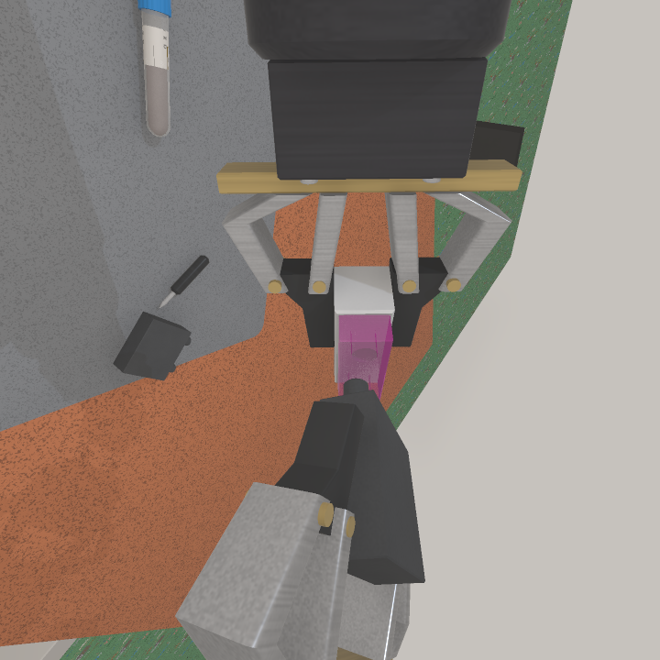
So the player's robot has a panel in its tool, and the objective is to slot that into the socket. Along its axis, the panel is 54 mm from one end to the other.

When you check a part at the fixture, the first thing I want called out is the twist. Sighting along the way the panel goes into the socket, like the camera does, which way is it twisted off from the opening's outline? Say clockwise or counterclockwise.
counterclockwise
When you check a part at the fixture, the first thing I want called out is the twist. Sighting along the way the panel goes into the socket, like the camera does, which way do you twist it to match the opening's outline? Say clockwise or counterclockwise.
clockwise
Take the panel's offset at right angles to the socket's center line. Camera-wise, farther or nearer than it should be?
Farther
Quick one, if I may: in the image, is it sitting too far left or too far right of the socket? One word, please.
right
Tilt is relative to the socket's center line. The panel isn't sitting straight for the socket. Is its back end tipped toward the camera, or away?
Toward
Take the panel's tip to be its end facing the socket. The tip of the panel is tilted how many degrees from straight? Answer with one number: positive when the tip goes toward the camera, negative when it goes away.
-3°
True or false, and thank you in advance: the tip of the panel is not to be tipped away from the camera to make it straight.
True
